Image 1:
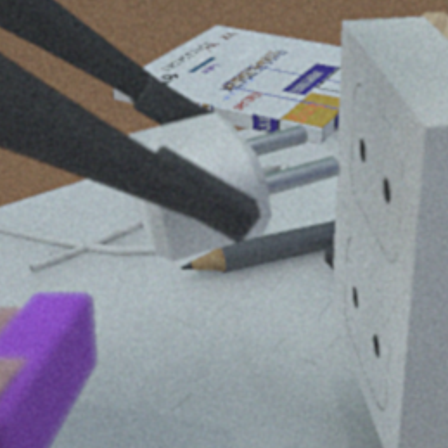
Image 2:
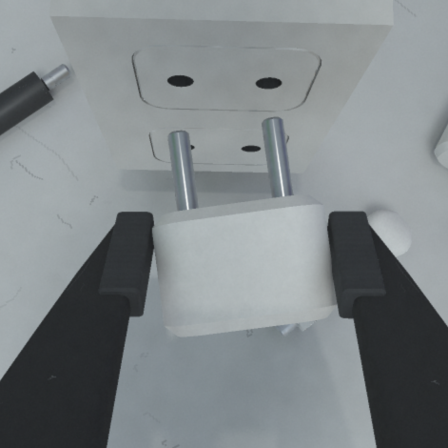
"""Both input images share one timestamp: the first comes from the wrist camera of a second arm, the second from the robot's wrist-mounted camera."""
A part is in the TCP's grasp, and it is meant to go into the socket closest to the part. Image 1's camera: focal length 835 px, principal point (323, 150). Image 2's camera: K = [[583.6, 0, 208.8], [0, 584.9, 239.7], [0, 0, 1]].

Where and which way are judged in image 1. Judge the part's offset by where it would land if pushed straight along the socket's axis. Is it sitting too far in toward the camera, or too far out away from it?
Too far in toward the camera
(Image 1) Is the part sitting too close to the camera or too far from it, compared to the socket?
Too close
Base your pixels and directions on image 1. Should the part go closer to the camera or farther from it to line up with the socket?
Farther
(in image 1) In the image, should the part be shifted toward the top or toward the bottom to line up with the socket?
Toward the bottom
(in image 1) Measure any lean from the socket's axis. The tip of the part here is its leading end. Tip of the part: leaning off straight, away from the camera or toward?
Away
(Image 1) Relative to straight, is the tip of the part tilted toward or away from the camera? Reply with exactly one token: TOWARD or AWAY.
AWAY
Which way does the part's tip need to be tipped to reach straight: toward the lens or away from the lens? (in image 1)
Toward the lens, by 4°.
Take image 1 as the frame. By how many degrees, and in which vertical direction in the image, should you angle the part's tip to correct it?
10° down
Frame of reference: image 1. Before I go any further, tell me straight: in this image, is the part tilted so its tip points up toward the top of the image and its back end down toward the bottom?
Yes
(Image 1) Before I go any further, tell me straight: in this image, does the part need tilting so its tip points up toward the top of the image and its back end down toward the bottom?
No
